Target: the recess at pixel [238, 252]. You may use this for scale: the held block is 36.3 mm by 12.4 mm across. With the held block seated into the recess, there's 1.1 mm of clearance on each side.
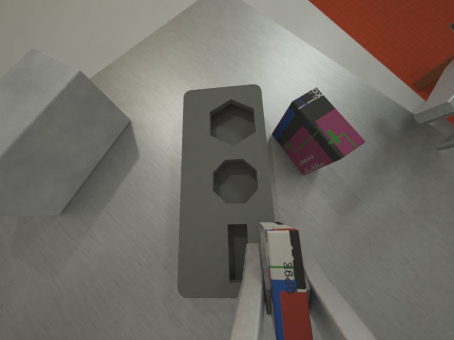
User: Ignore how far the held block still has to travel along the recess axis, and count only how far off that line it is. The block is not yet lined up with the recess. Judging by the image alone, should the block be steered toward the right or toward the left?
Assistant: Toward the left
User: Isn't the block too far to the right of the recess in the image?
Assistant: Yes
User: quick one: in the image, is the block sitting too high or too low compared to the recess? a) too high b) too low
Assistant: a
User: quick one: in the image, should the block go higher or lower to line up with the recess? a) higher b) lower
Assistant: b
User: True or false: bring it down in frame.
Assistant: True
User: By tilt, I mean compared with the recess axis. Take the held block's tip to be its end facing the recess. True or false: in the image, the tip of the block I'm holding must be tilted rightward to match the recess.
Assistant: False
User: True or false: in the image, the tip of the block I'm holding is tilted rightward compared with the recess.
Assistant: True
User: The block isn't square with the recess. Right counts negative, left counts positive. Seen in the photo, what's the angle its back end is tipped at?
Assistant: 2°
